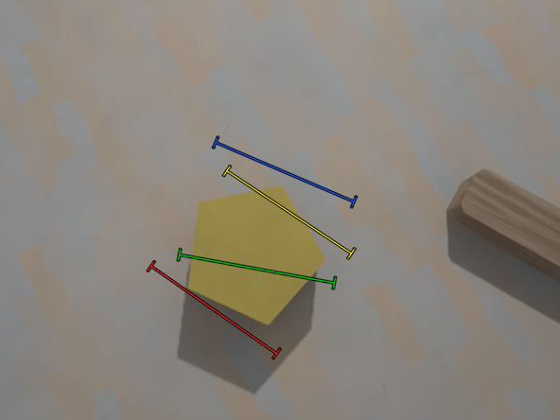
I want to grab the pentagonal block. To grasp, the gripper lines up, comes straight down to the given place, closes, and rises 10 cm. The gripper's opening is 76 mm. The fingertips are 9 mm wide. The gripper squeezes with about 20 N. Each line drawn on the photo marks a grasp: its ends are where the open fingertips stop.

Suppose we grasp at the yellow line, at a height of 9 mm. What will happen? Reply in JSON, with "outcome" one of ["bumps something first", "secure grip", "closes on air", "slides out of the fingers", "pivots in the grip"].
{"outcome": "slides out of the fingers"}
